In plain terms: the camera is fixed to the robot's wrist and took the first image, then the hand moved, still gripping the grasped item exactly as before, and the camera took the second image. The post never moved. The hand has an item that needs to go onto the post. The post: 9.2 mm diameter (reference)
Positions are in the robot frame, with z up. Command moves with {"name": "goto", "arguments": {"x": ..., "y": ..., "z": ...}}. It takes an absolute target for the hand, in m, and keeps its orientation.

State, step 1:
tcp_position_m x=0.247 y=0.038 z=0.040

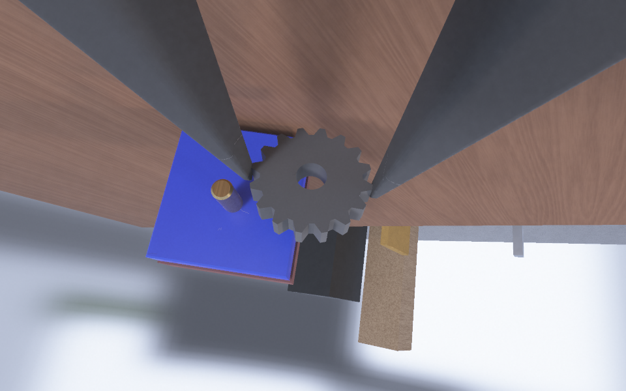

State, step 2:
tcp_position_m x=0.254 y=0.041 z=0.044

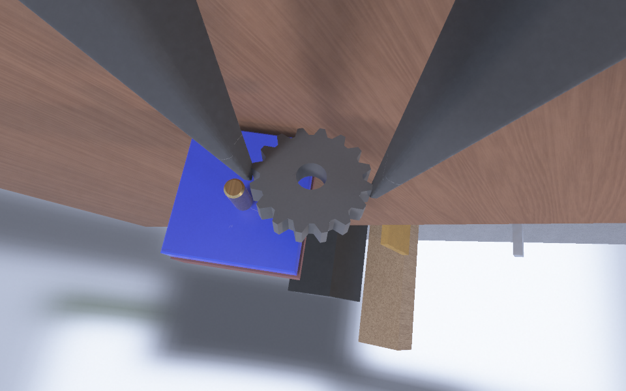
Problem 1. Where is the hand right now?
x=0.254 y=0.041 z=0.044
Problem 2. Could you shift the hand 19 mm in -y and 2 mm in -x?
{"name": "goto", "arguments": {"x": 0.252, "y": 0.022, "z": 0.044}}
